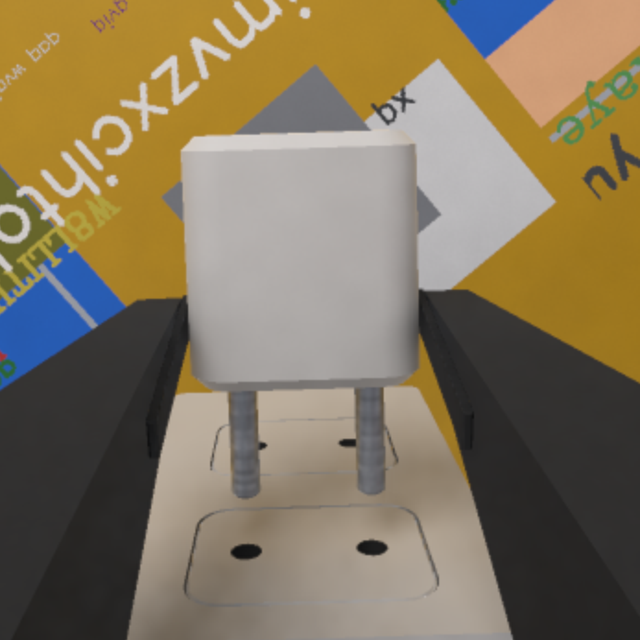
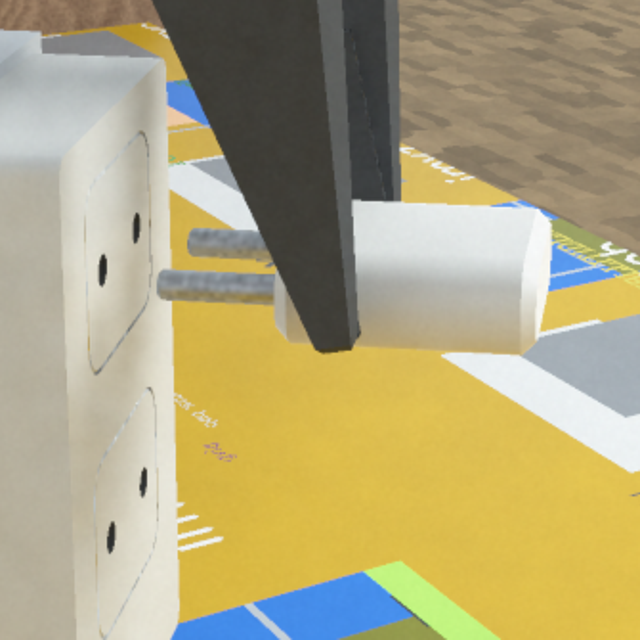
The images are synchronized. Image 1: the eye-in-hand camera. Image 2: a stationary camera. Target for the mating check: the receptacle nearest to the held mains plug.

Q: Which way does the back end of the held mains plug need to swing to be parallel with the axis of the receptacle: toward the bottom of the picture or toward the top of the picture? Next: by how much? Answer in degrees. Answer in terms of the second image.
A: 0 degrees

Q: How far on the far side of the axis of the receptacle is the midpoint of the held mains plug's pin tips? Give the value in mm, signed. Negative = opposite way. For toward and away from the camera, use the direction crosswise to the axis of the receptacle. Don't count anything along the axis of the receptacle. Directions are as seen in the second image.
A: 0

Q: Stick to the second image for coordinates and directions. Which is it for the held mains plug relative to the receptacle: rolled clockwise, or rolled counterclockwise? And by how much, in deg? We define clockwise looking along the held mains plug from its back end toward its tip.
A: 0 degrees

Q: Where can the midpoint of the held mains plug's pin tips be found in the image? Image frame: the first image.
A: (308, 492)

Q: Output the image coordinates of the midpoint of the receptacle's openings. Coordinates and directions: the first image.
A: (309, 549)

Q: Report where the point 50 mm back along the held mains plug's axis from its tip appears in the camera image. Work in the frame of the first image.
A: (298, 162)

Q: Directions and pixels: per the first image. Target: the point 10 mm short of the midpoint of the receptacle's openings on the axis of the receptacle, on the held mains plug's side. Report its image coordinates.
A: (307, 486)

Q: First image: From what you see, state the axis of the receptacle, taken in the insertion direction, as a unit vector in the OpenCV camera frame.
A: [0.03, 0.99, 0.10]

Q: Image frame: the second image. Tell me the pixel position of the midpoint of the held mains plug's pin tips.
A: (175, 262)

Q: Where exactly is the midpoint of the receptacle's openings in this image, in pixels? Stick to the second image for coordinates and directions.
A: (119, 248)

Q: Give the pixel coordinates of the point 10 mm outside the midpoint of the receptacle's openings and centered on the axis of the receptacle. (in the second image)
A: (186, 251)

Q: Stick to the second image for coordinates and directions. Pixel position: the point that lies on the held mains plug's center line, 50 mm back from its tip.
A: (514, 278)

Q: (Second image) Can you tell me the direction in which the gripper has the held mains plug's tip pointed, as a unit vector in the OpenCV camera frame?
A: [-0.99, -0.04, 0.09]

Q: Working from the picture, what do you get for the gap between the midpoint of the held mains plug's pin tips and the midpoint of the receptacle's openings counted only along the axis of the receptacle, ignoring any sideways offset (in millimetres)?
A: 8 mm

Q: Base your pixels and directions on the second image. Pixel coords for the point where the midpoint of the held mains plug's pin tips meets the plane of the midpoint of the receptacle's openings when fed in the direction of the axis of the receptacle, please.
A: (119, 260)

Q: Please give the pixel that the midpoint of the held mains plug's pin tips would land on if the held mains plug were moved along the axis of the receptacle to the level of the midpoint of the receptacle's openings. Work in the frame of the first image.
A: (310, 543)
